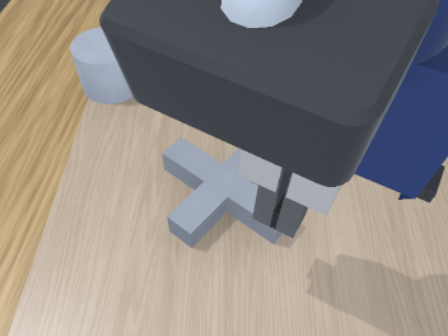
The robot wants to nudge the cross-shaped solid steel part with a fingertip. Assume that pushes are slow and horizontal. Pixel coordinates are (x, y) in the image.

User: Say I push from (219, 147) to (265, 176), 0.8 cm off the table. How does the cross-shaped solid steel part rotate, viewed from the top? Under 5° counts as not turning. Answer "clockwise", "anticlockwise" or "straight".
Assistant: clockwise
